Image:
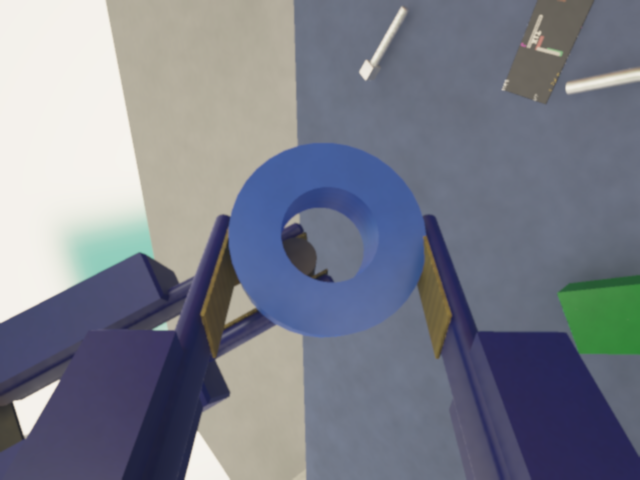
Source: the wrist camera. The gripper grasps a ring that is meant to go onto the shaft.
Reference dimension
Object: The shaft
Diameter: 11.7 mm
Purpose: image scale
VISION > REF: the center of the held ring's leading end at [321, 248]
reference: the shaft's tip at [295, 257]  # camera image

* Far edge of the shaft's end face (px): [297, 237]
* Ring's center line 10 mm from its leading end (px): [327, 238]
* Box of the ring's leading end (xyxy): [233, 168, 404, 336]
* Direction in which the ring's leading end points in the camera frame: [-0.13, 0.25, 0.96]
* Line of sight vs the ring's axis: 16°
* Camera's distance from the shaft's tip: 11.1 cm
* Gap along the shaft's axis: 4.3 mm
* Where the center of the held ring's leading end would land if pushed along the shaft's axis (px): [320, 253]
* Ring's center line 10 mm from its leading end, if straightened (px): [323, 236]
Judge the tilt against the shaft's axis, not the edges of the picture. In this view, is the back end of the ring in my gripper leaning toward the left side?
No
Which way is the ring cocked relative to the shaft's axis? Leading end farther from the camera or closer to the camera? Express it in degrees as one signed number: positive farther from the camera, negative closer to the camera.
4
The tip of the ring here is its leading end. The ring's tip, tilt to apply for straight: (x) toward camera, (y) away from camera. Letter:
x
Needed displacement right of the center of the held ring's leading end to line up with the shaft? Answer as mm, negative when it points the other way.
-6.9
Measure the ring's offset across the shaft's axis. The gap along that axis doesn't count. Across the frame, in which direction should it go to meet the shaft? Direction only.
left
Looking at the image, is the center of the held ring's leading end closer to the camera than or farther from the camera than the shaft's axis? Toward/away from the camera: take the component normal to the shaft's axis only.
Farther
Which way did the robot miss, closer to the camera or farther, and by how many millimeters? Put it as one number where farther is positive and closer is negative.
+1.8 mm
